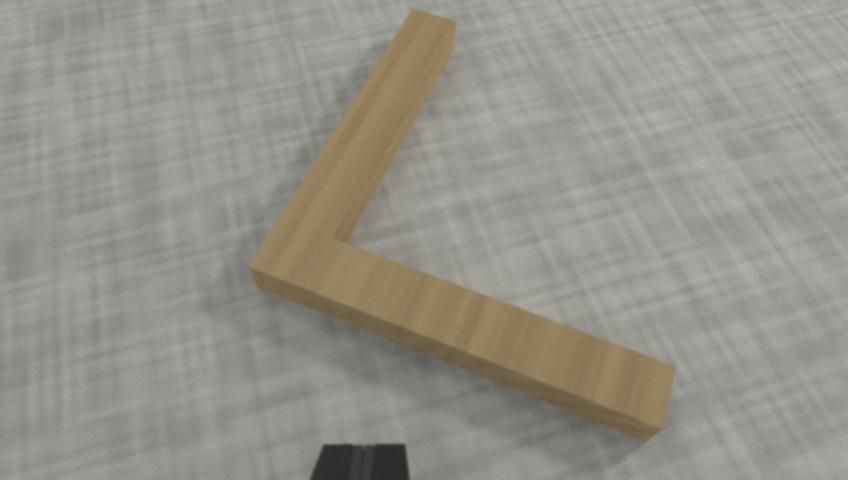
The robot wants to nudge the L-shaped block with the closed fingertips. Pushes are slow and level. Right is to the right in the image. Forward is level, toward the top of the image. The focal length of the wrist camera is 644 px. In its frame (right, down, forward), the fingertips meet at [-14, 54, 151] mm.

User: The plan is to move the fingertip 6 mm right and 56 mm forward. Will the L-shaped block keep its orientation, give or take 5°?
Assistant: Yes
